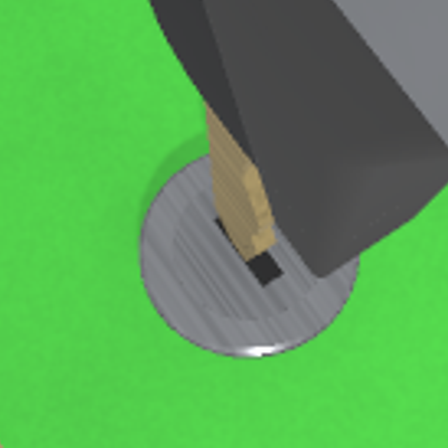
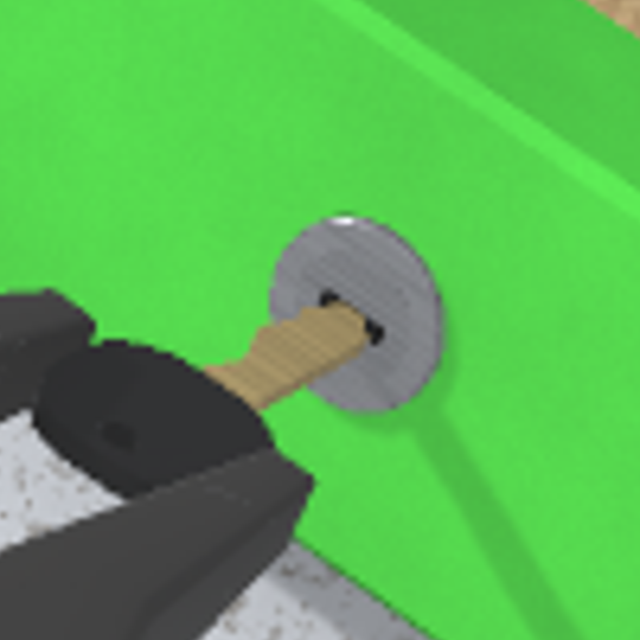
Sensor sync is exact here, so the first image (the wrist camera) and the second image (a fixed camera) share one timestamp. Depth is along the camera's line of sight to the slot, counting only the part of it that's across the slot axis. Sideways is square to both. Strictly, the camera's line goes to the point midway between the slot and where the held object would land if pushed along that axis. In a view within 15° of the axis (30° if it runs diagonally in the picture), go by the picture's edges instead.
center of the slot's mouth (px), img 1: (248, 246)
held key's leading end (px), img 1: (248, 246)
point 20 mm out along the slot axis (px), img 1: (241, 158)
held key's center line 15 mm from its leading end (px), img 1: (244, 173)
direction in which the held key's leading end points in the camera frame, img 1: [0.02, 0.35, 0.94]
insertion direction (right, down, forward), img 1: [0.03, 0.31, 0.95]
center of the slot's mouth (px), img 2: (351, 317)
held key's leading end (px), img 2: (350, 317)
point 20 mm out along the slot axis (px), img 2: (238, 368)
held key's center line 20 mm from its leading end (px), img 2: (239, 379)
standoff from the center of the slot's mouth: 0.2 mm
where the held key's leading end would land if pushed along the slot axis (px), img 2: (351, 316)
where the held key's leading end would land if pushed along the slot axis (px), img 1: (248, 247)
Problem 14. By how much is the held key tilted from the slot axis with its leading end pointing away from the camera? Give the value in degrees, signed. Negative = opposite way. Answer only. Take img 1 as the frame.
-2.7
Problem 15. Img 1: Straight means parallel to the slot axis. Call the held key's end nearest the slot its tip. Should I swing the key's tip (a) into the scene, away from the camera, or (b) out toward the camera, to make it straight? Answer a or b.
a
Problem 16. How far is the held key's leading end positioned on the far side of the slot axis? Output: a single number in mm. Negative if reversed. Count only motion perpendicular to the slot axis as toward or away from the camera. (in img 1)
0.0
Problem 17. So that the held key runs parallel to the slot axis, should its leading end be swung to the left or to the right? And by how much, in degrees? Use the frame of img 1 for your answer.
0.7° right
